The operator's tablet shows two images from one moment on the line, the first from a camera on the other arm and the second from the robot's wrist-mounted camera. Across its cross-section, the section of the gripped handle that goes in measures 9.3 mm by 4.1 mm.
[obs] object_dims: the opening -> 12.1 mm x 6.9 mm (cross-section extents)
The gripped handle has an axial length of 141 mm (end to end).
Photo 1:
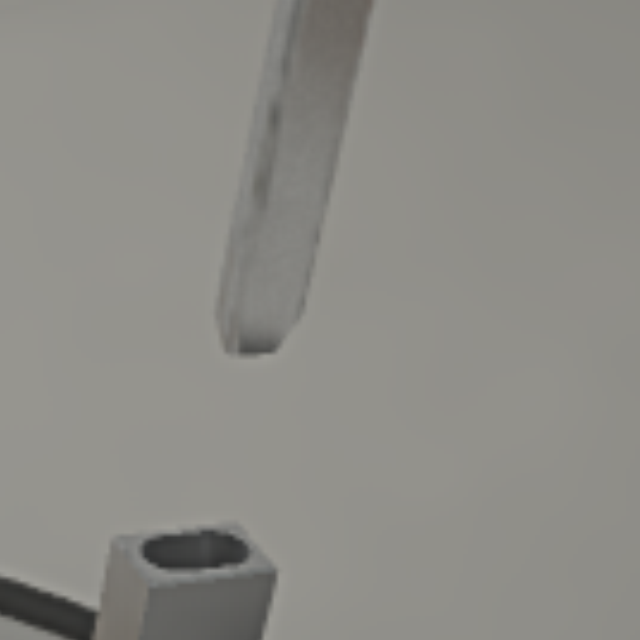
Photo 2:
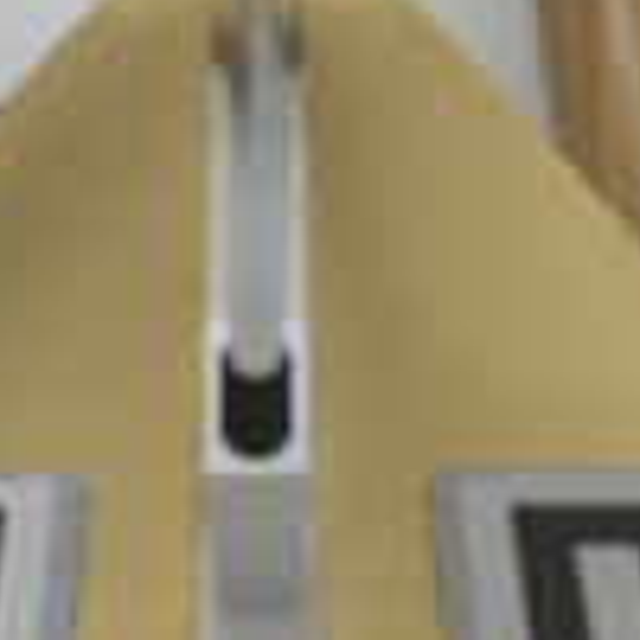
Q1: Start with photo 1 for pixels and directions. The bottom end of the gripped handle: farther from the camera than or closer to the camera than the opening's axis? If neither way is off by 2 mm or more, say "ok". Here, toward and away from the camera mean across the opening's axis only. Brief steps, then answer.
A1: Photo 1: bottom at (250, 349), opening at (195, 550)
Photo 2: bottom at (255, 331), opening at (255, 394)
Let g be the gap along the axis, d the offset away from photo 1's camera, and s the offset to the right in photo 1
s ≈ 1.1 mm
In photo 1 it looks 20.3 mm out along the axis: 0.86 g + 0.52 d = 20.3
In photo 2 it looks 0.1 mm across the axis (right is positive): 0.85 d - 0.53 s = 0.1
Solving: g = 23.1 mm, d = 0.8 mm
So: ok
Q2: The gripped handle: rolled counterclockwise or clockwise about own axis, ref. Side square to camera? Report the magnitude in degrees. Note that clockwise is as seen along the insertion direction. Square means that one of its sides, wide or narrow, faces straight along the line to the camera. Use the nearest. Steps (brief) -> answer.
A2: Across its bottom, its midline runs from (224, 351) to (275, 346)
Square to the camera, that would run from (221, 344) to (278, 354)
So it's rolled about 32° counterclockwise
So: counterclockwise, 32 degrees
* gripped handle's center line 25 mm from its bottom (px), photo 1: (303, 100)
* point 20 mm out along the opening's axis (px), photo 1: (231, 380)
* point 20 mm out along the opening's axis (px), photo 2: (255, 327)
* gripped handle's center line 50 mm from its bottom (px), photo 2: (255, 64)
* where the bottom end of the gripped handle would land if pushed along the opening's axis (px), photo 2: (256, 409)
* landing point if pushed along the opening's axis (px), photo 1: (206, 549)
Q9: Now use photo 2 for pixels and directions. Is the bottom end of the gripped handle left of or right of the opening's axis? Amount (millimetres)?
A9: right, 0.1 mm
